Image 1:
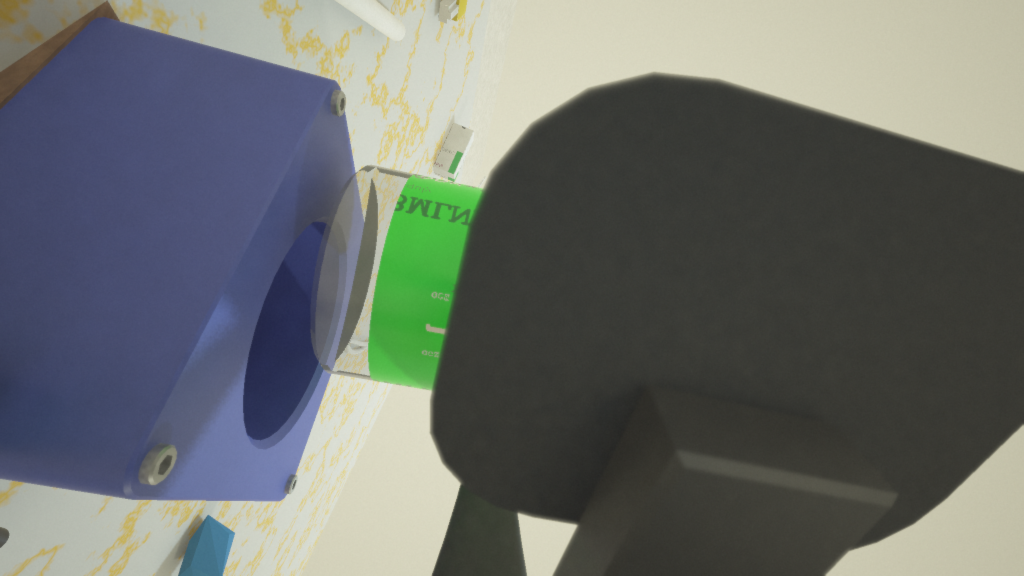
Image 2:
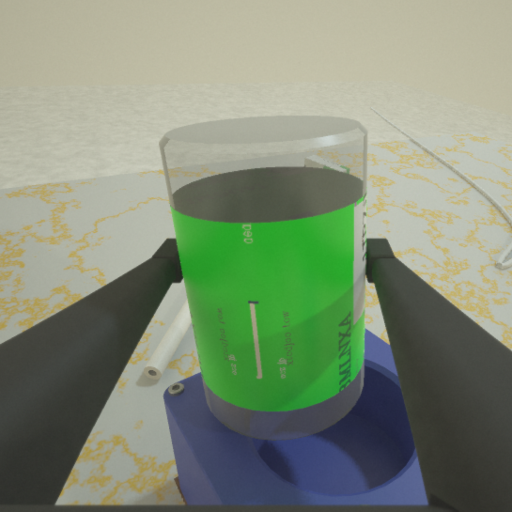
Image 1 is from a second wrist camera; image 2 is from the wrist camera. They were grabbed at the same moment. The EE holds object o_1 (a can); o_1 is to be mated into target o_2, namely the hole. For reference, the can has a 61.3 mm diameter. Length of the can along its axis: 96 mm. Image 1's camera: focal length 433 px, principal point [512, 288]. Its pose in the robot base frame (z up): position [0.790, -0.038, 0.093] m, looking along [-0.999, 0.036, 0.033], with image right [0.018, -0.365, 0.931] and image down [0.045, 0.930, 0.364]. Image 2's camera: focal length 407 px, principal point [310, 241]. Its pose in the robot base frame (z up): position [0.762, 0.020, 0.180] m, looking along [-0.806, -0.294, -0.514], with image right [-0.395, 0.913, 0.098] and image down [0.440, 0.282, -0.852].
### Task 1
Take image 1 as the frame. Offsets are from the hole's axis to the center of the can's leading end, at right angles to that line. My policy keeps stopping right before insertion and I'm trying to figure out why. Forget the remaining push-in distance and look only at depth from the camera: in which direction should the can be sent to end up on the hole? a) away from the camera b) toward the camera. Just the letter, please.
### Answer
a
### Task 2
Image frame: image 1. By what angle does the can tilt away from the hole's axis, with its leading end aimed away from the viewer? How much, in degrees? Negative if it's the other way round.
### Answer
+1
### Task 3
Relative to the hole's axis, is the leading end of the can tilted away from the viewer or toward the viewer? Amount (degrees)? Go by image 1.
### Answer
1° away
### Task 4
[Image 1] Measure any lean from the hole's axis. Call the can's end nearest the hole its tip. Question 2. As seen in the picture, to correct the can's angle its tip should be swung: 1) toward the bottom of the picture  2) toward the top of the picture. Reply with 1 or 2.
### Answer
2
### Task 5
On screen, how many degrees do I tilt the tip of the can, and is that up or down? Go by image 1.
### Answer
2°, up
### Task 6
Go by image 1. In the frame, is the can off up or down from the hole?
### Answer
up
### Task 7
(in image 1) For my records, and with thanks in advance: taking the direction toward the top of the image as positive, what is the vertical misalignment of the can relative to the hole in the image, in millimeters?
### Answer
+20.1 mm
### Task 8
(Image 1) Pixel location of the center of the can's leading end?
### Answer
[350, 268]
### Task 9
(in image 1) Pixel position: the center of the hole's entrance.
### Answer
[306, 329]
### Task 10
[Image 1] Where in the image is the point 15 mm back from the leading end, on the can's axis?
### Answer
[401, 278]
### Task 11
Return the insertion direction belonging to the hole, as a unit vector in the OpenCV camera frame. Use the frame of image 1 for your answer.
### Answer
[-0.97, -0.22, -0.11]
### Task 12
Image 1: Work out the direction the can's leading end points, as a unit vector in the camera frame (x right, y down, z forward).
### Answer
[-0.98, -0.19, -0.10]
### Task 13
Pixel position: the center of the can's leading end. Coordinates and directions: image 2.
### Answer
[285, 378]
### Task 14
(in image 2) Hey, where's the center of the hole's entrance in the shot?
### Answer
[333, 410]
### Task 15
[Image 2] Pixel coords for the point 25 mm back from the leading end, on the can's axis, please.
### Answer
[280, 324]
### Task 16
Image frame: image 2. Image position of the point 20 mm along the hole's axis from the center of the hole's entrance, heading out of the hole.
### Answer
[334, 369]
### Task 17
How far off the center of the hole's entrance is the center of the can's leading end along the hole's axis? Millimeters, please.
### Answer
8.5 mm
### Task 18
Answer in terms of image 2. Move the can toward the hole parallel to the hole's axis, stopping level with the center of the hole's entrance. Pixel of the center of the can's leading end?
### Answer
[285, 394]
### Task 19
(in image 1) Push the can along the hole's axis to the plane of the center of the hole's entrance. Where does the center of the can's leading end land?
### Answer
[321, 261]
